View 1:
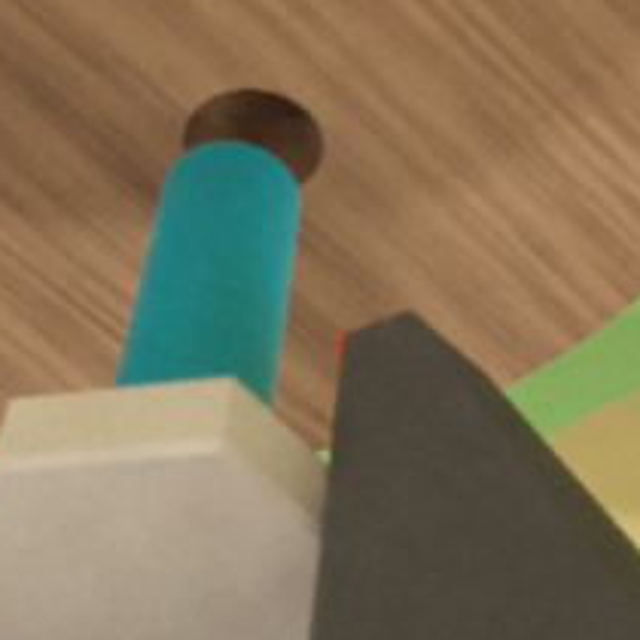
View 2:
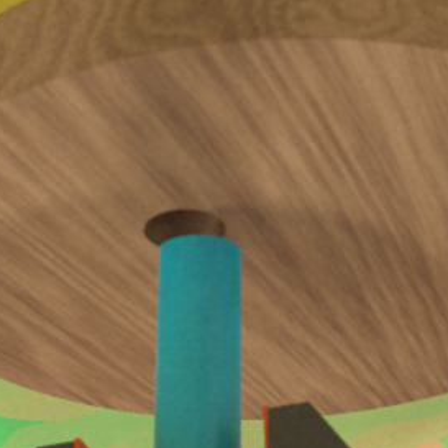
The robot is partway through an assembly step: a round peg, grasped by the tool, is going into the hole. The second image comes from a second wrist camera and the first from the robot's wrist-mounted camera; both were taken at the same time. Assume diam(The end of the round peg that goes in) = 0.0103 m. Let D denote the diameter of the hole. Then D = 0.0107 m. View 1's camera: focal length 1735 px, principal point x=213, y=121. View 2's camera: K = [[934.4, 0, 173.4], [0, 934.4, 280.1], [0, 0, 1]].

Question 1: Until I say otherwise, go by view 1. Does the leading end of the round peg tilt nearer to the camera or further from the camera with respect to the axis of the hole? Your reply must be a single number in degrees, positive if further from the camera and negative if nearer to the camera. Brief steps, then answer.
If it were straight, the round peg would be seen about 43° from end-on
It's seen about 35° from end-on
Its tail end leans 43 - 35 = 8° nearer to the camera, so its leading end points further from the camera
So: 8
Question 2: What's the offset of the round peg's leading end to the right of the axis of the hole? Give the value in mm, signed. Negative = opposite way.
-1.1
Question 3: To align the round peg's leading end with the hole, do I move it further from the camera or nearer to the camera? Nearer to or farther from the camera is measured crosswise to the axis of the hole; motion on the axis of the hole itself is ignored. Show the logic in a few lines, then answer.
View 1: leading end at x=230, y=199, hole at x=253, y=144
View 2: leading end at x=200, y=251, hole at x=184, y=230
Let g be the gap along the axis, d the offset away from view 1's camera, and s the offset to the right in view 1
s ≈ -1.1 mm
In view 1 it looks 4.3 mm out along the axis: 0.65 g + 0.76 d + 0.01 s = 4.3
In view 2 it looks 2.6 mm out along the axis: 0.86 g - 0.47 d - 0.2 s = 2.6
Solving: g = 4.0 mm, d = 2.3 mm
So: Nearer
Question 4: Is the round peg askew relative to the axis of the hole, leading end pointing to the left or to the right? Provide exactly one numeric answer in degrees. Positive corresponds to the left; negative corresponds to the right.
-2
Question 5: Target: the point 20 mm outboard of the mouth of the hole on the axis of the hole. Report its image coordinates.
x=228, y=339
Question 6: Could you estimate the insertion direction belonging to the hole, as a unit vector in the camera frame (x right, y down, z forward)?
[0.10, -0.64, 0.76]
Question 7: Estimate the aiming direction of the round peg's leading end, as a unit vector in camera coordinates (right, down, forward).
[0.12, -0.53, 0.84]
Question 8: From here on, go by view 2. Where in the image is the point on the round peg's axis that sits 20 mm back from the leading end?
x=197, y=408
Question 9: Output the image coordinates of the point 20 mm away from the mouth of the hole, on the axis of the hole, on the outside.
x=185, y=375
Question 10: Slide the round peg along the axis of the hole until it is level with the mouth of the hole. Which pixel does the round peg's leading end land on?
x=199, y=224
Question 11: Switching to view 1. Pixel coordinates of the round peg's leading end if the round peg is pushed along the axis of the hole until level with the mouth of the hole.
x=235, y=164
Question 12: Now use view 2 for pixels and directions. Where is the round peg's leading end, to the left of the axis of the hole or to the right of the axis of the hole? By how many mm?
Right, 1.9 mm
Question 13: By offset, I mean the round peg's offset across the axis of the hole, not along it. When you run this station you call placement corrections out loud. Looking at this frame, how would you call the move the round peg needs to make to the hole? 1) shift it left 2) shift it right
1
